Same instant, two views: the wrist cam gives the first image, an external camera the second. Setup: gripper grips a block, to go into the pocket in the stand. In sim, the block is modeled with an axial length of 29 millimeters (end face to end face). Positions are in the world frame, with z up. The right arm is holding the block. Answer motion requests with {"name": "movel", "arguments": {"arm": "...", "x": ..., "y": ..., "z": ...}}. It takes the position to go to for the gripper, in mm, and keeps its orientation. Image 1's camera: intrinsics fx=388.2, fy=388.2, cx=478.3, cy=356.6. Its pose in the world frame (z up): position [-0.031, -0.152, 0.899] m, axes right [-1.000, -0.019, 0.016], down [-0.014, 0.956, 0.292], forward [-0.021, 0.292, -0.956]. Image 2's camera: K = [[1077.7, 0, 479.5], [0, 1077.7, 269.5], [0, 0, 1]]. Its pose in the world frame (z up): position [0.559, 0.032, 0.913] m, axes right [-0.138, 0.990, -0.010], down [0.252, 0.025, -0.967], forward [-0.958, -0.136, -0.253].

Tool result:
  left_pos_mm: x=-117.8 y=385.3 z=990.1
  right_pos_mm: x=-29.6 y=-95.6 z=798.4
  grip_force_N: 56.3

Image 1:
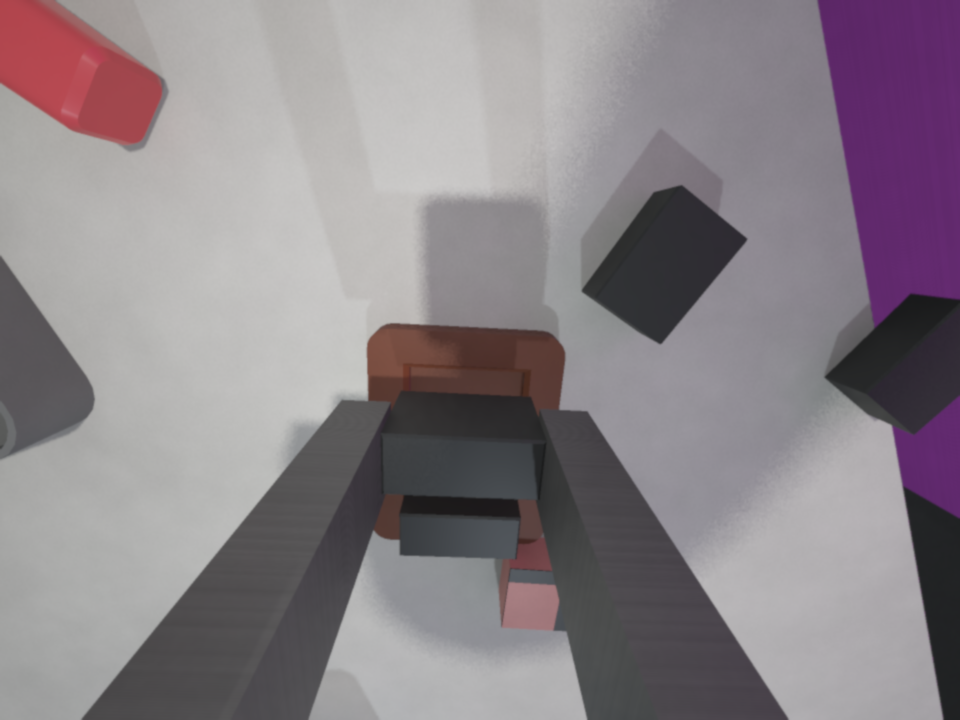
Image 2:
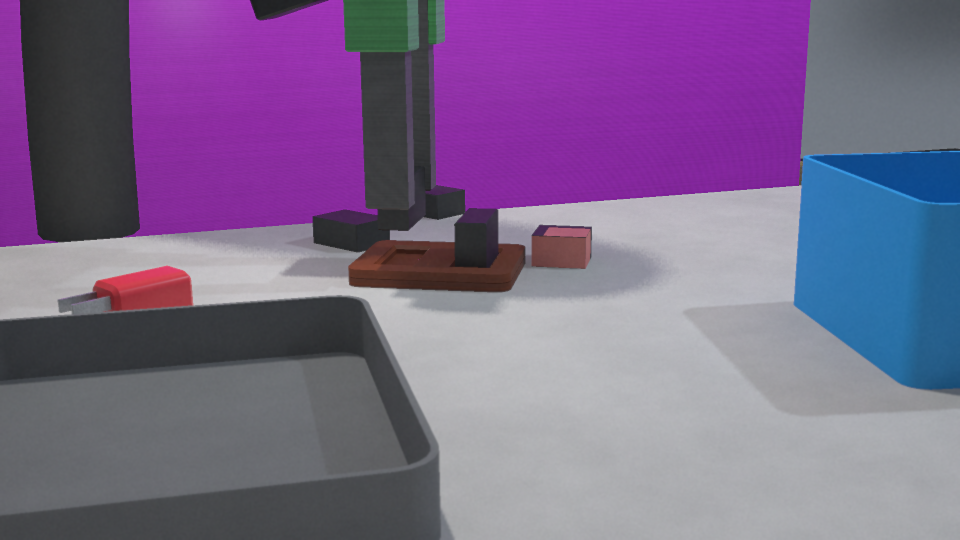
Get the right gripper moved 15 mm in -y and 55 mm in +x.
{"name": "movel", "arguments": {"arm": "right", "x": 25.4, "y": -110.6, "z": 798.4}}
